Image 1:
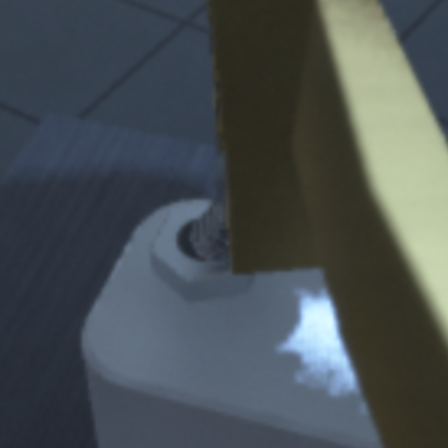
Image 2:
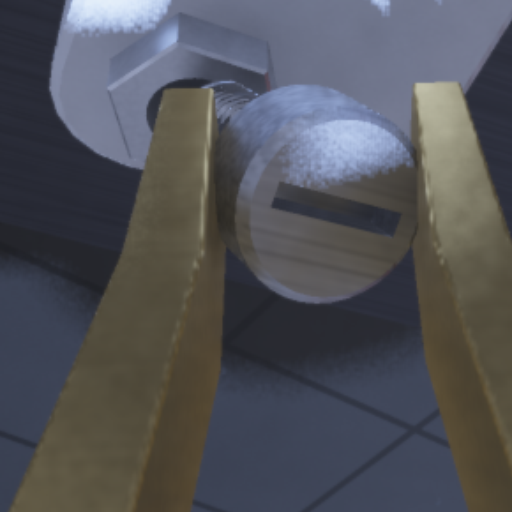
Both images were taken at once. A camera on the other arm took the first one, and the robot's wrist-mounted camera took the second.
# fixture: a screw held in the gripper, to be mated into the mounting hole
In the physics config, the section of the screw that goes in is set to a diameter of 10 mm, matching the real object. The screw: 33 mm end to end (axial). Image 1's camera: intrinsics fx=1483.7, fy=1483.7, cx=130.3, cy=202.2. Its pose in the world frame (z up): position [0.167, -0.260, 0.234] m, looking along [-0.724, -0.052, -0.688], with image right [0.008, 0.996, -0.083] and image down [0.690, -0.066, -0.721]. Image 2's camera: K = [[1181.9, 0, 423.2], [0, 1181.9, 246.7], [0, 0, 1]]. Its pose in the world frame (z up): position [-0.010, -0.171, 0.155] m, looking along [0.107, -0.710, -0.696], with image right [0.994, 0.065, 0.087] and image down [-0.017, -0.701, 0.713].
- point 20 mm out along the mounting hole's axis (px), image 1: [201, 155]
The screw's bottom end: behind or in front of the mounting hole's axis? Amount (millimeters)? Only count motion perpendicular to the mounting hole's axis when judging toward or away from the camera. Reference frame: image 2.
1.8 mm in front
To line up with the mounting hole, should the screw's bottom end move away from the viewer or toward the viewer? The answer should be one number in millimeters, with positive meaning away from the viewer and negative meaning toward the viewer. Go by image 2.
+1.8
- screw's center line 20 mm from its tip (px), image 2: [285, 169]
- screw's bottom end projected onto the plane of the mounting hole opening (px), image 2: [221, 107]
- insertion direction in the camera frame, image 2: [-0.09, -0.71, 0.70]
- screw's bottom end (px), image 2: [221, 121]
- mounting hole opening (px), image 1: [207, 238]
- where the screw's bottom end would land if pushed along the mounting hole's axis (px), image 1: [216, 250]
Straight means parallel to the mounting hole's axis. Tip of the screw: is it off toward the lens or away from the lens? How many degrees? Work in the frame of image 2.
Away from the lens, 26°
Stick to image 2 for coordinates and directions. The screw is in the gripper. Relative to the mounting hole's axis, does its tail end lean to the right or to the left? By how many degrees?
19° right
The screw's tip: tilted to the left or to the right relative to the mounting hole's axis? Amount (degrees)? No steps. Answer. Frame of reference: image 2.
19° left
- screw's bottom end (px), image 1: [216, 239]
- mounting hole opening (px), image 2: [196, 117]
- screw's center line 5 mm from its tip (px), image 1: [226, 229]
